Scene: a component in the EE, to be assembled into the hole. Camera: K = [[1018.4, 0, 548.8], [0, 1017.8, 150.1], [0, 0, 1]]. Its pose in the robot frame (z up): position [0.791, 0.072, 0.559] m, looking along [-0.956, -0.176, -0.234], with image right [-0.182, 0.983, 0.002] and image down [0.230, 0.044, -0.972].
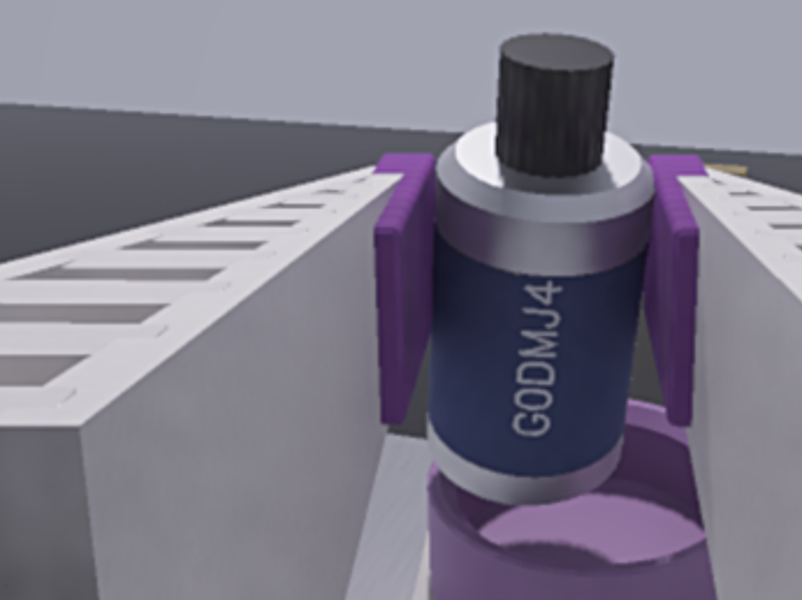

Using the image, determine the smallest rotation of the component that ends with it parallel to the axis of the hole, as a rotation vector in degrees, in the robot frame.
[6, -9, 0]

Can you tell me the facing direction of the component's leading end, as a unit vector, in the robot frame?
[-0.16, -0.11, -0.98]
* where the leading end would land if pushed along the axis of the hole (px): (523, 470)

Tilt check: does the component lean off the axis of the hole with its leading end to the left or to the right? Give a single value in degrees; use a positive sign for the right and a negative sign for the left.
-4
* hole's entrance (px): (589, 470)
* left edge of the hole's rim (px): (457, 469)
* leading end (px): (523, 447)
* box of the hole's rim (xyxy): [456, 407, 724, 552]
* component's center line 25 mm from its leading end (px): (538, 277)

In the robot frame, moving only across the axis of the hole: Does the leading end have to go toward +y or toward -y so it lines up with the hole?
+y

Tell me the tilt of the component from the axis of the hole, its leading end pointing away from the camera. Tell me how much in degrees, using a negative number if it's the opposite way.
10

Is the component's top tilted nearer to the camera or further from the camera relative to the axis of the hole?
nearer
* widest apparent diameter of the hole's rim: 268 px
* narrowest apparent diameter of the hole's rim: 144 px
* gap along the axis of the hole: 3.1 mm
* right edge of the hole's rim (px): (723, 471)
